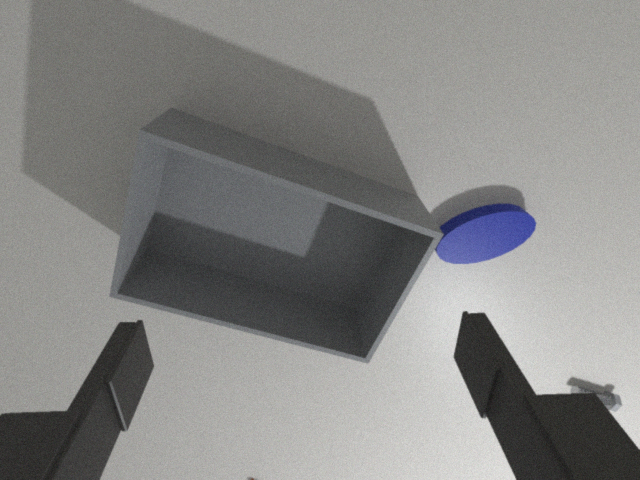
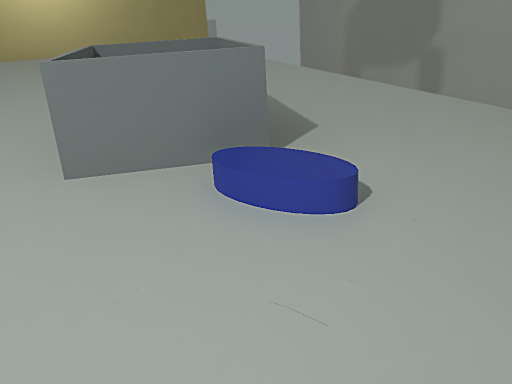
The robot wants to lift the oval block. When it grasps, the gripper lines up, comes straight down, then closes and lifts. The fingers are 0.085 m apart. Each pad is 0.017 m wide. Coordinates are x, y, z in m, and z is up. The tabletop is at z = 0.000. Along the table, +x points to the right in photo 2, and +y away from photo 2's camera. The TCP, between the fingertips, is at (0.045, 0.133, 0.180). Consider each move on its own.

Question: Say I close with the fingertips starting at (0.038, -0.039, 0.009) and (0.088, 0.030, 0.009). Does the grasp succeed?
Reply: Yes.

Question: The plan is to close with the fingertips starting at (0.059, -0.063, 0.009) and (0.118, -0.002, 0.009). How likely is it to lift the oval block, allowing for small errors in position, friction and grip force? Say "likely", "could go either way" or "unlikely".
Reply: could go either way

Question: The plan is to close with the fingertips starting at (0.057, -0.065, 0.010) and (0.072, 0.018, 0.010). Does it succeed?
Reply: Yes

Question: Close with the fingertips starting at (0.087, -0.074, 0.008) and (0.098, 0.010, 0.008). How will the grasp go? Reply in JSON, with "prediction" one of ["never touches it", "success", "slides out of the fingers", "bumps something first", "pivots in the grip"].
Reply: {"prediction": "slides out of the fingers"}

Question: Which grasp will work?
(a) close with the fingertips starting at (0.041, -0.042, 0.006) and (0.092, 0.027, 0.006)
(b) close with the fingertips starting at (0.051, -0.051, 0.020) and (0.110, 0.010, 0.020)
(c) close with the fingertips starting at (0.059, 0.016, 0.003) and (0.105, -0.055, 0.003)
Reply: (a)

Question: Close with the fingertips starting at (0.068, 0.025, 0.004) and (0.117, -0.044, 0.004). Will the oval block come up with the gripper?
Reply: No.

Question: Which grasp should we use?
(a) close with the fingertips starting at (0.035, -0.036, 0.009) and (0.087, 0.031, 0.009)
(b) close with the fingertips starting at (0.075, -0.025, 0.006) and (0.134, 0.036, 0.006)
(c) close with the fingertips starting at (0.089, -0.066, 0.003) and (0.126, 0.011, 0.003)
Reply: (a)

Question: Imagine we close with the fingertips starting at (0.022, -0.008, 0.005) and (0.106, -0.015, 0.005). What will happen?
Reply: It's held firmly, and lifts cleanly.

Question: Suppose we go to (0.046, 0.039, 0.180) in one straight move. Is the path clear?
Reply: Yes.
